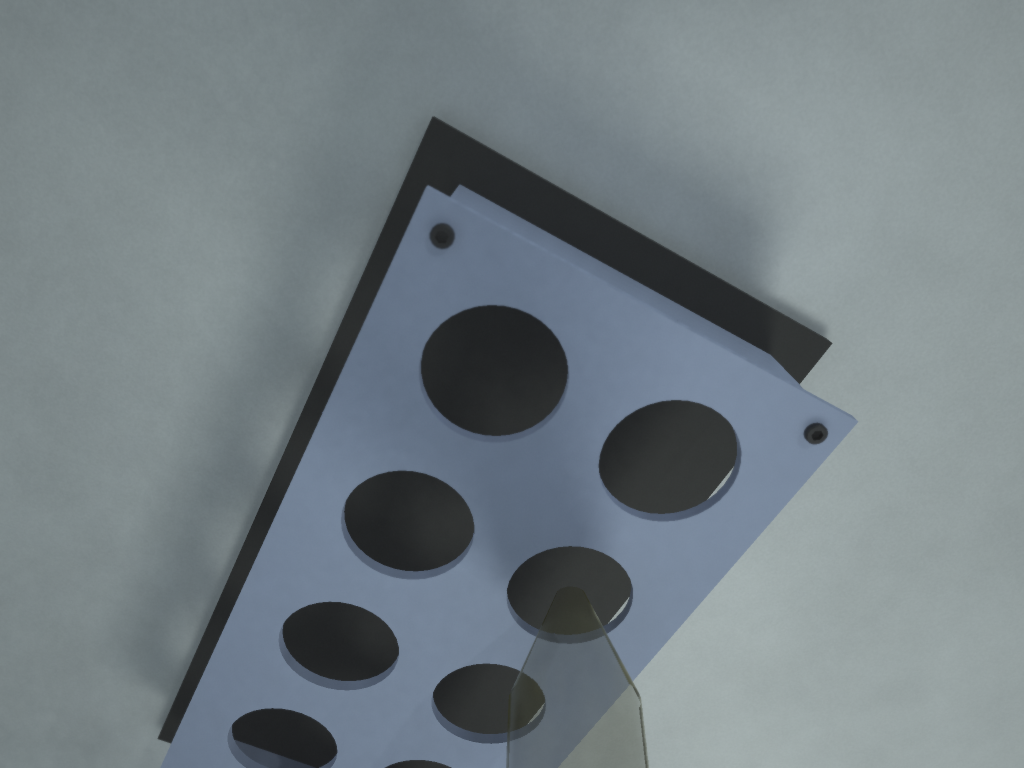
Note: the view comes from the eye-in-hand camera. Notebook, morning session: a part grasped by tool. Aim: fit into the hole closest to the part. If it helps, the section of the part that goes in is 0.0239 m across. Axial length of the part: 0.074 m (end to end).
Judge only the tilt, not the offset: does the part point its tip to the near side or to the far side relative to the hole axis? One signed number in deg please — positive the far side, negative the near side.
-15.7
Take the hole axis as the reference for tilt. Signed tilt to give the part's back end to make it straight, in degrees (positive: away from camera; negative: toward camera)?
-15.7°
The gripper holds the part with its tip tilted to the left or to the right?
The tip is tilted to the right.
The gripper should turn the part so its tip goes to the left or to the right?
So the tip goes to the left.
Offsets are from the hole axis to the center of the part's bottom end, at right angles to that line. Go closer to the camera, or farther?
Farther.
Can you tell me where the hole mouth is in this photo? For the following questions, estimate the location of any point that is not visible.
(569, 597)
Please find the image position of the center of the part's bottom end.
(570, 594)
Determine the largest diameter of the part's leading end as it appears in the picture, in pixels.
29 px
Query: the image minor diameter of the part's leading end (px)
16 px
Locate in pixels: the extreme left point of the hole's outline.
(506, 601)
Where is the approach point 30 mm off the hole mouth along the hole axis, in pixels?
(581, 727)
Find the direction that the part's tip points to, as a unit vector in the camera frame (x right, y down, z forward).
[0.04, -0.65, 0.76]
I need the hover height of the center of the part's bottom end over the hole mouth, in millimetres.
1 mm
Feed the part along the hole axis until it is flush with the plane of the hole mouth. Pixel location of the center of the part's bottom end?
(570, 591)
